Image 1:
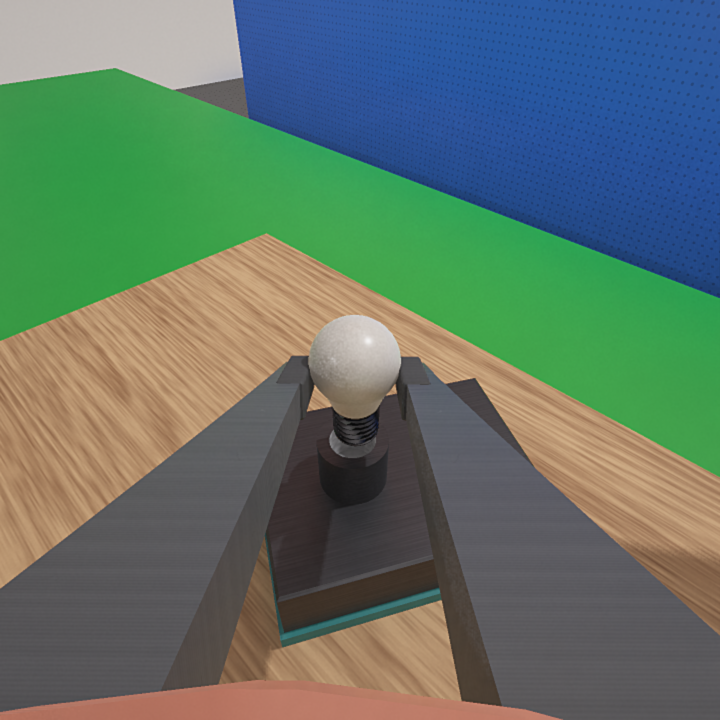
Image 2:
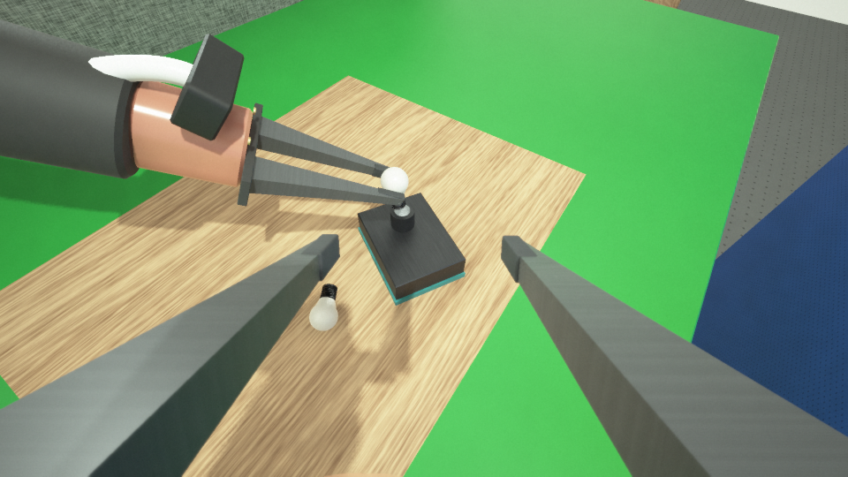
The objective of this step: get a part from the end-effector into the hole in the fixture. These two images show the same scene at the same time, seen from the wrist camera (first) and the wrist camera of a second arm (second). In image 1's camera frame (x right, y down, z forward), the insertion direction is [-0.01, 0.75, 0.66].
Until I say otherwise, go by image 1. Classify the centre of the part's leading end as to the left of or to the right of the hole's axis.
right

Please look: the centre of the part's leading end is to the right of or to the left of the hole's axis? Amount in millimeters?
right, 1.1 mm

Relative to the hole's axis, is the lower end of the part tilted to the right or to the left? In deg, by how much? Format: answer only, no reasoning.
right, 1°

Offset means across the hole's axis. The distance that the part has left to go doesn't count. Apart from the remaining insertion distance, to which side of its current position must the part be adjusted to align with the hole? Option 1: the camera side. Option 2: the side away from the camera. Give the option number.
2

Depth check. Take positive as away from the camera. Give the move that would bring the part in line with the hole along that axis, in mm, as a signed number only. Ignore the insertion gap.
+3.6

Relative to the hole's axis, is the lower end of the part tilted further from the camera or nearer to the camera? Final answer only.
further

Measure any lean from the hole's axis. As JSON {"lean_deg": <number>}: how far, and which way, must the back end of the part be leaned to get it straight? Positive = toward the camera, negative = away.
{"lean_deg": -5}

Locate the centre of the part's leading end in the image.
(356, 428)

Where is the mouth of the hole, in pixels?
(352, 439)

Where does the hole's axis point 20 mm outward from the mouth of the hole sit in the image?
(352, 395)

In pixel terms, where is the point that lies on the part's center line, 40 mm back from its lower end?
(354, 330)

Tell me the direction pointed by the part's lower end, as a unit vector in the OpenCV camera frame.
[0.00, 0.69, 0.73]

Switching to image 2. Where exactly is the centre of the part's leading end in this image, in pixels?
(398, 204)

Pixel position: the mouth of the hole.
(402, 210)

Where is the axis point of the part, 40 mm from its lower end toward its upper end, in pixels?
(392, 171)

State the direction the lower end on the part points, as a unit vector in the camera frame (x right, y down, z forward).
[0.05, 0.60, 0.80]

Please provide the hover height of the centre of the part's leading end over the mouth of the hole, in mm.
9.4 mm

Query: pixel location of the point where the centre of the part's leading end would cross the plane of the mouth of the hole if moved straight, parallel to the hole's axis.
(398, 211)

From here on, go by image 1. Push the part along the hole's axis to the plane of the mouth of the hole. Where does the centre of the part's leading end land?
(356, 448)
